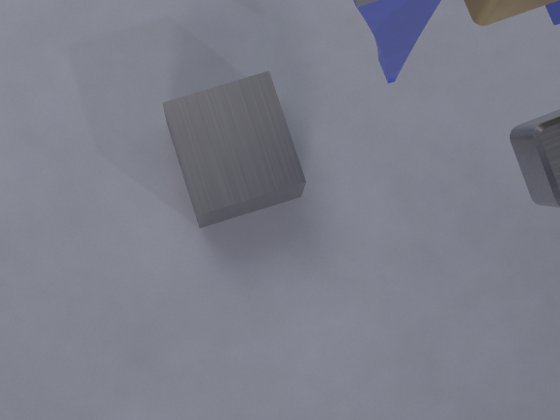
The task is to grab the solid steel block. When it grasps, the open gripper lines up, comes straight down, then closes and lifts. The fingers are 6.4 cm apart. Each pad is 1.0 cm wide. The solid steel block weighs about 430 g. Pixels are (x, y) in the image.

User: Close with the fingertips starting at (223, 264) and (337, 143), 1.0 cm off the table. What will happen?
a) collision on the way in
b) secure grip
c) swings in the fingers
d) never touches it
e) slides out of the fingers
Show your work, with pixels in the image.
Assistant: Way in: clear.
The fingers overlap it by 2.0 cm from their tips.
They meet a corner or a slope.
That's too steep for friction to hold.
Answer: e
